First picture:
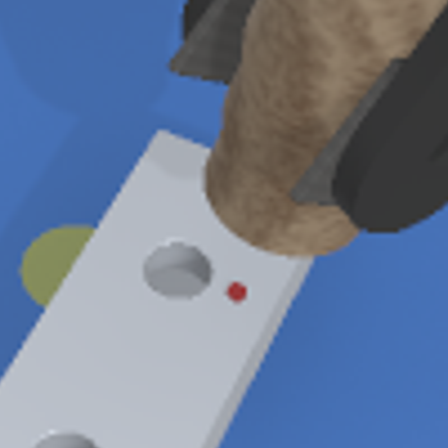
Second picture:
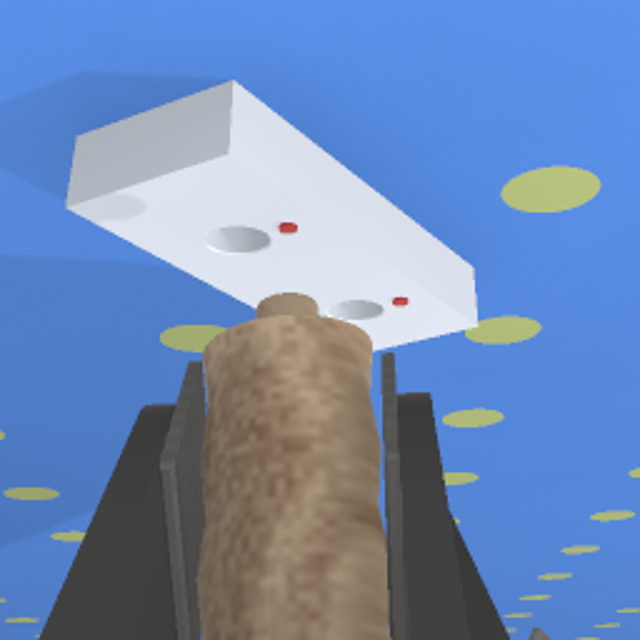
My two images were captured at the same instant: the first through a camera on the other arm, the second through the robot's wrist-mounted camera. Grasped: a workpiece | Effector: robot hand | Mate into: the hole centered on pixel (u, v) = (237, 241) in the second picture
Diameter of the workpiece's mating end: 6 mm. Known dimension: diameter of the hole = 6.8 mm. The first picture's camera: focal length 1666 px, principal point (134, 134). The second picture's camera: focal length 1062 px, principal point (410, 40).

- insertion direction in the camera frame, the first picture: [-0.04, 0.64, 0.76]
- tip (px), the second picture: (287, 306)
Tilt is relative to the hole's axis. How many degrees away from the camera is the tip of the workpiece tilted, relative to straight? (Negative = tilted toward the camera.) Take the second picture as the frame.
6°
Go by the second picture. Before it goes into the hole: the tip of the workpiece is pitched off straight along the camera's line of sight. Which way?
Away from the lens
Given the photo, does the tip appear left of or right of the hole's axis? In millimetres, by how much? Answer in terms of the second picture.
5.2 mm right
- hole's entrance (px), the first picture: (177, 269)
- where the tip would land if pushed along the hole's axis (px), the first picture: (265, 280)
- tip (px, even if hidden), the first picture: (275, 219)
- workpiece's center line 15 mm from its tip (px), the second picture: (291, 464)
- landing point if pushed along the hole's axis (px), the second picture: (289, 212)
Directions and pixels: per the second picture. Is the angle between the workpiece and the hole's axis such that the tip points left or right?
left
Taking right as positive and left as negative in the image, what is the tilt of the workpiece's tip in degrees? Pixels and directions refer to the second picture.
-3°
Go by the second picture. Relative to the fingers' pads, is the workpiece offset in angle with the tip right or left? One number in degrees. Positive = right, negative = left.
-3
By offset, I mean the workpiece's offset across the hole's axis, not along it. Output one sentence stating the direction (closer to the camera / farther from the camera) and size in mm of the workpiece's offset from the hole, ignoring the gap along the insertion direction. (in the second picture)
The workpiece is 7.0 mm closer to the camera.
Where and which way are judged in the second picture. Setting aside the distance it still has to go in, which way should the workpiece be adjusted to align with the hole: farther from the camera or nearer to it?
Farther
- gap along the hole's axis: 10.1 mm
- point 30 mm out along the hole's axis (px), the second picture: (221, 548)
